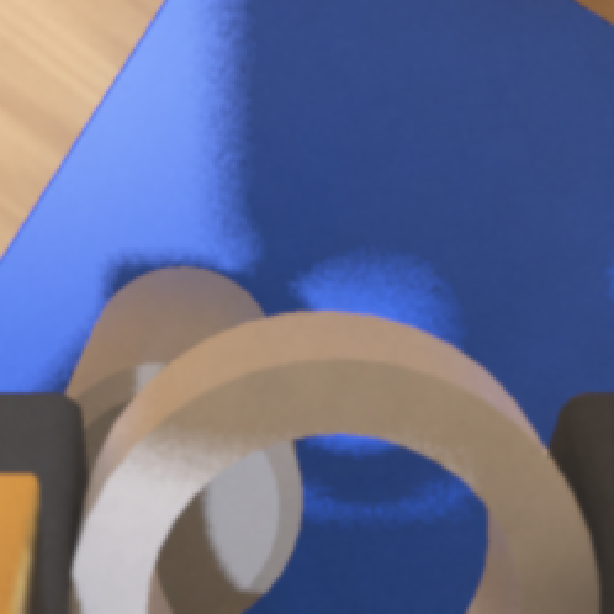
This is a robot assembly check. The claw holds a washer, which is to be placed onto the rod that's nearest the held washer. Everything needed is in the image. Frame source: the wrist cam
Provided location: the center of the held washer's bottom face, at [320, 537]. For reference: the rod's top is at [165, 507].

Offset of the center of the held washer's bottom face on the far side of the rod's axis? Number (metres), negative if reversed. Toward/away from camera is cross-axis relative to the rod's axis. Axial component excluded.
-0.0018

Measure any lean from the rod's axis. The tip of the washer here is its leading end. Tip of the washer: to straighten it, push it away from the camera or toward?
Away

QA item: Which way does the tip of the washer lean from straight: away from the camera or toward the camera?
The tip leans 8° toward the camera.

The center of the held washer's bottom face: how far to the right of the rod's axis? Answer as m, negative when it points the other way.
0.0079

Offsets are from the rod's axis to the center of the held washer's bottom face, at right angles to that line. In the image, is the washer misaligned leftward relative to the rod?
No
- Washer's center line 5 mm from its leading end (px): [332, 599]
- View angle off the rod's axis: 21°
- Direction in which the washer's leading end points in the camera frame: [0.00, -0.12, 0.99]
